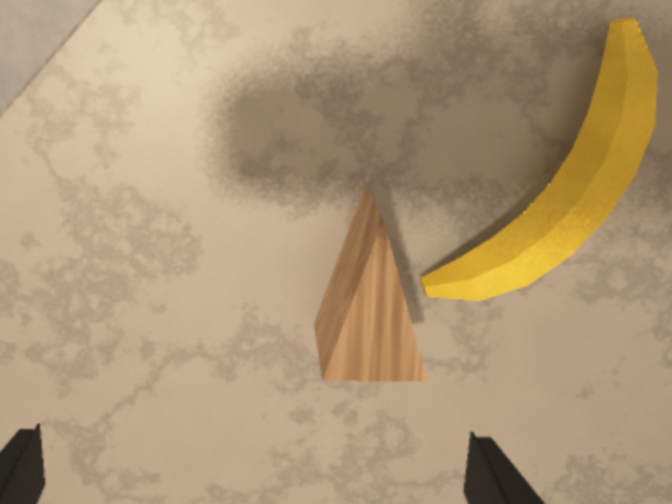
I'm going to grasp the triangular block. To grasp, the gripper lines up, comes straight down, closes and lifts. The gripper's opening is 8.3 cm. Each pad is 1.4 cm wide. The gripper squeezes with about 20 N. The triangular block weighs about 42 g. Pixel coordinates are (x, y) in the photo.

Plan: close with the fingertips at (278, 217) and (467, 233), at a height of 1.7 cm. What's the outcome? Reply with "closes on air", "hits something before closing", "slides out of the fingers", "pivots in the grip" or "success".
success
